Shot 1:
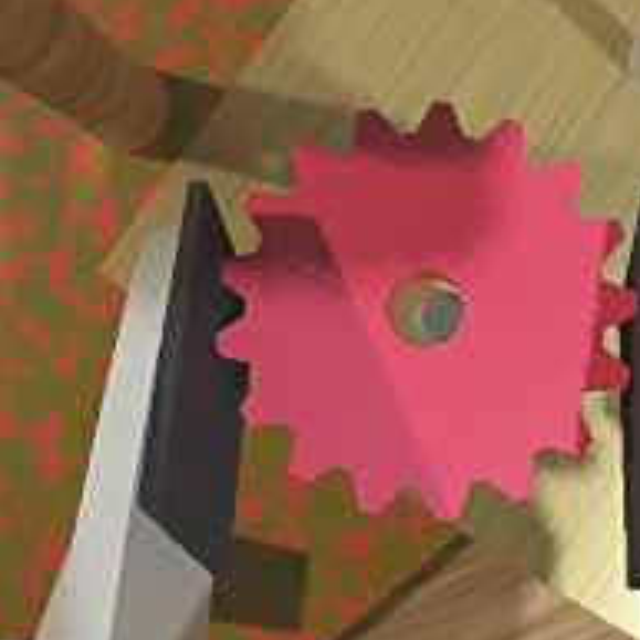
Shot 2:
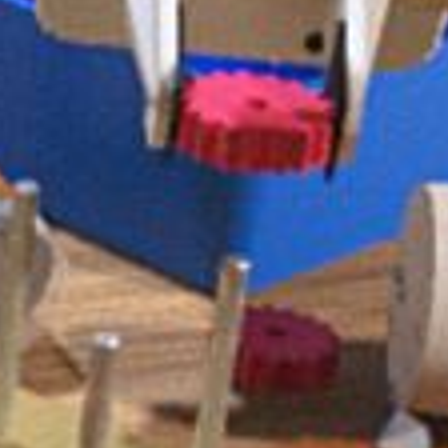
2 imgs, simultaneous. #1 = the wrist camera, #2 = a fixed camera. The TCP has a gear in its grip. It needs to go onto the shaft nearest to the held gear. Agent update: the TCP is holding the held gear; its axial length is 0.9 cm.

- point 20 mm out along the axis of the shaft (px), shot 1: (428, 305)
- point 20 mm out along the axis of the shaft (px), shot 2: (250, 167)
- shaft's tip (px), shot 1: (442, 316)
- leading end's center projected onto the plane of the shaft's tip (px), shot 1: (447, 326)
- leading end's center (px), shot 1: (431, 315)
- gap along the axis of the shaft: 25 mm
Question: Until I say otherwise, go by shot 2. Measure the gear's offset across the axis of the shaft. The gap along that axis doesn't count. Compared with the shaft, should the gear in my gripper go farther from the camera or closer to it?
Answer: It should go closer to the camera.
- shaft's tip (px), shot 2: (236, 259)
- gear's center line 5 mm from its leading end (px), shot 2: (254, 120)
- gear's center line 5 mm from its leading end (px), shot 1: (427, 311)
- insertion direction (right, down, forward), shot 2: [-0.11, 0.86, 0.49]
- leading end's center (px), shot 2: (250, 143)
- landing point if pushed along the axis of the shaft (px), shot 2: (233, 257)
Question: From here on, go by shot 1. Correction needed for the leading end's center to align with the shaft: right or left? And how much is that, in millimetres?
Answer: left, 1 mm
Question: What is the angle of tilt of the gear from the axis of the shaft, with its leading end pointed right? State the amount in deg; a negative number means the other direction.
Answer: 0
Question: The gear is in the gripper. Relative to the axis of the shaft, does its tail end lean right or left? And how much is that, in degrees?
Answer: 0 degrees
